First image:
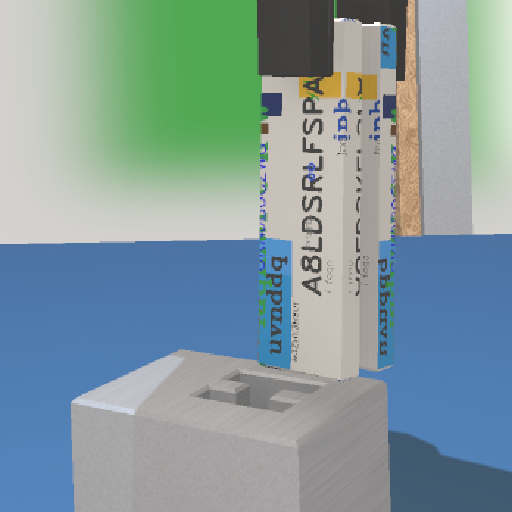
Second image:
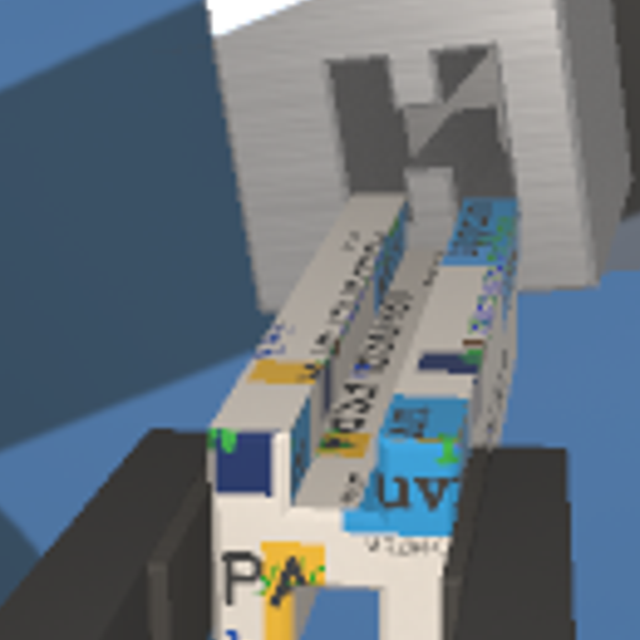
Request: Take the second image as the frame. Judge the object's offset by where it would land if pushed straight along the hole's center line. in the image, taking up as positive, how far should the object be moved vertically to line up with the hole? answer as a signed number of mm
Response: +14.6 mm

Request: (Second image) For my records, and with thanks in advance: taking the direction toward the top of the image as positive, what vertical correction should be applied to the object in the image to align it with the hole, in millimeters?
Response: +14.6 mm

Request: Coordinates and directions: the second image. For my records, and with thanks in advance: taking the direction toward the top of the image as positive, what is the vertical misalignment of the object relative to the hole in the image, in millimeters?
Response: -14.6 mm

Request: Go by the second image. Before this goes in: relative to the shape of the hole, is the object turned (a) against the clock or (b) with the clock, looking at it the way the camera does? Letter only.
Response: b

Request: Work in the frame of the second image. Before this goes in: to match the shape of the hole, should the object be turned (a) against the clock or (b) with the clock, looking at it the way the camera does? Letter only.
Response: a

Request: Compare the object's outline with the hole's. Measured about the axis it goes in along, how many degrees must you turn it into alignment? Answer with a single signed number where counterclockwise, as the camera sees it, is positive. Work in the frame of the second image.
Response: +9 degrees

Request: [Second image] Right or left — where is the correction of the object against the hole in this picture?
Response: Left

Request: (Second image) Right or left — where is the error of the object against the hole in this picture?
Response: Right

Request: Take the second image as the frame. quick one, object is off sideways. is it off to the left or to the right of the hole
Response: to the right

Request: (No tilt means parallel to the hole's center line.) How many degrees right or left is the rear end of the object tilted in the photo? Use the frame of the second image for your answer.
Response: 5° right.

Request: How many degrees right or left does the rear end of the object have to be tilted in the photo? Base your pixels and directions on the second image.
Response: 5° left.

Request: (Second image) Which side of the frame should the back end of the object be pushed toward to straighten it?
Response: Left
